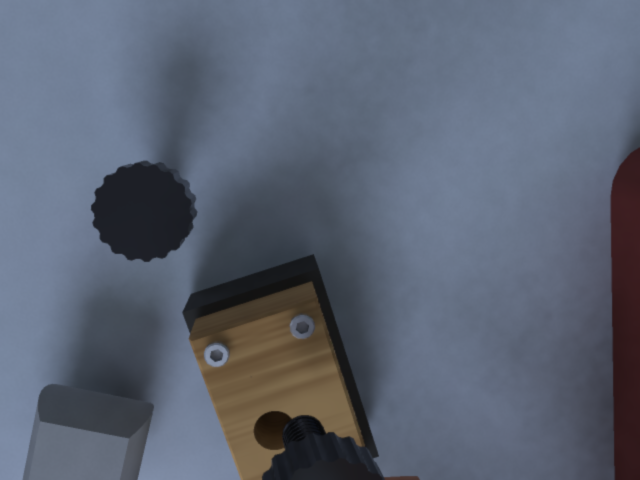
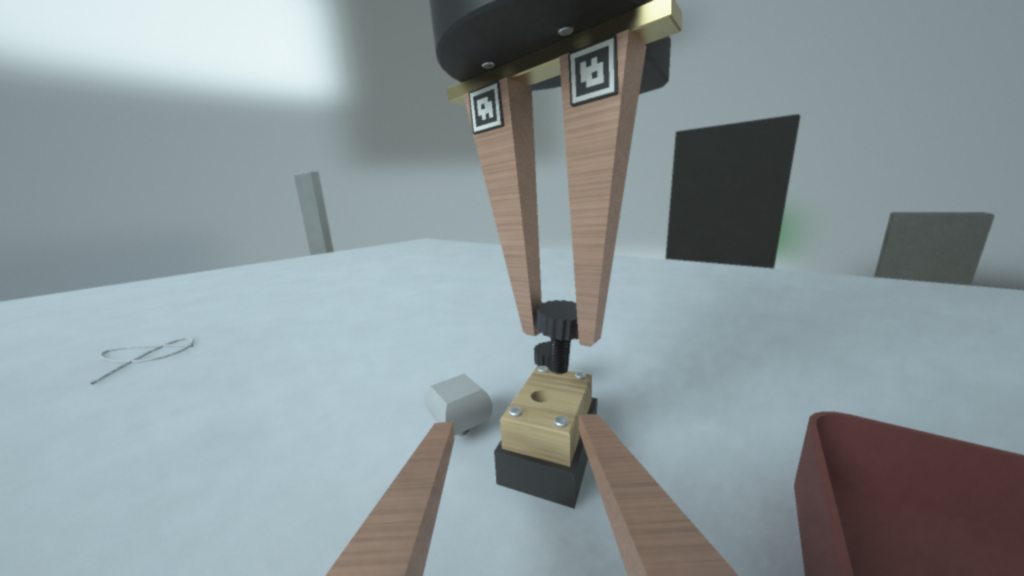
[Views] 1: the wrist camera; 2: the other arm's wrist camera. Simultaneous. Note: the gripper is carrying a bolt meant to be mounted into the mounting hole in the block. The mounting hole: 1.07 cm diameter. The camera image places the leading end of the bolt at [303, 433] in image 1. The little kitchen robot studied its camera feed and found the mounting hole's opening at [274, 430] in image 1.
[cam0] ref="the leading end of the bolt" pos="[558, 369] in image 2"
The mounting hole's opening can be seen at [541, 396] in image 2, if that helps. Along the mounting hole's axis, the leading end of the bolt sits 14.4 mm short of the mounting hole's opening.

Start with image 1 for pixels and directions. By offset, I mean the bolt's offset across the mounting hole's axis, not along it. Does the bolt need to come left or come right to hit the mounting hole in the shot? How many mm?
Left, 6.7 mm
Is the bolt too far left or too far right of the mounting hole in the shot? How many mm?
Right, 6.7 mm
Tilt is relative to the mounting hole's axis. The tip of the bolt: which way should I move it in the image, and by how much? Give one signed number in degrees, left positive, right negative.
-6°
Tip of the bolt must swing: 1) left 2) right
2
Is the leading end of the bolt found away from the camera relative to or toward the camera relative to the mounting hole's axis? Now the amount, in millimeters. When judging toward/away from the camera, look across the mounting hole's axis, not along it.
Toward, 5.9 mm
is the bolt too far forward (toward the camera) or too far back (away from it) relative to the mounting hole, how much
too far forward, 5.9 mm
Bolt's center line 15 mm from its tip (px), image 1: [314, 468]
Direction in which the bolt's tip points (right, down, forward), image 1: [-0.18, -0.18, 0.97]
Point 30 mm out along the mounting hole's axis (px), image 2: [539, 341]
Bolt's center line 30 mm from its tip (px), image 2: [562, 313]
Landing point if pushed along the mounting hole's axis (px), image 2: [558, 394]
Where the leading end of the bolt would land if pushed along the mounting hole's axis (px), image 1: [300, 406]
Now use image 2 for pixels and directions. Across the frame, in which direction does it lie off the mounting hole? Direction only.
right
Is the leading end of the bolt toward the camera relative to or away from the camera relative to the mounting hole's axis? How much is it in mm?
Away, 1.5 mm
